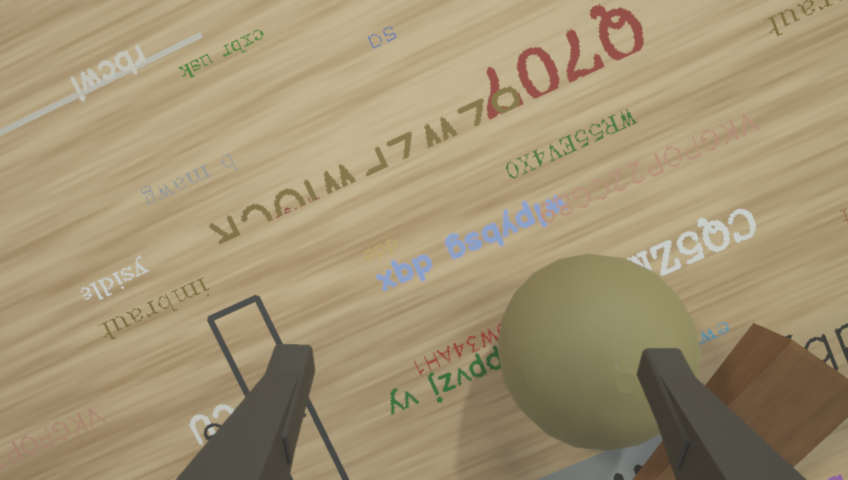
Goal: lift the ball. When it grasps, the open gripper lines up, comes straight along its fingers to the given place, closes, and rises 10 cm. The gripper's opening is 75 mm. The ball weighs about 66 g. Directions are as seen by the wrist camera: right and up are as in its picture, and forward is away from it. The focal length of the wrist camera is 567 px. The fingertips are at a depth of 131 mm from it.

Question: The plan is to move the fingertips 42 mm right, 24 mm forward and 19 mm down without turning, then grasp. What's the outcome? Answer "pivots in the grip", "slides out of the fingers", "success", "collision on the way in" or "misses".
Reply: slides out of the fingers

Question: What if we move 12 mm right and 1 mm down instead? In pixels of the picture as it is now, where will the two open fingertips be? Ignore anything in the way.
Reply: (365, 360) and (689, 364)

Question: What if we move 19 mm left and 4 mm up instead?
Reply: (230, 339) and (554, 342)

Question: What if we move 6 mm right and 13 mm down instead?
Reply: (338, 414) and (663, 418)

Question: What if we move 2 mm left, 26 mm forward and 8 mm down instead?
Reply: (325, 367) and (597, 370)

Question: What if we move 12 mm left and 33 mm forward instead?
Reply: (293, 334) and (552, 337)

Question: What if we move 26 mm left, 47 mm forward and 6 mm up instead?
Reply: (261, 307) and (500, 310)

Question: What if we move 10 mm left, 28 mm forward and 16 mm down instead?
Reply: (296, 395) and (563, 398)
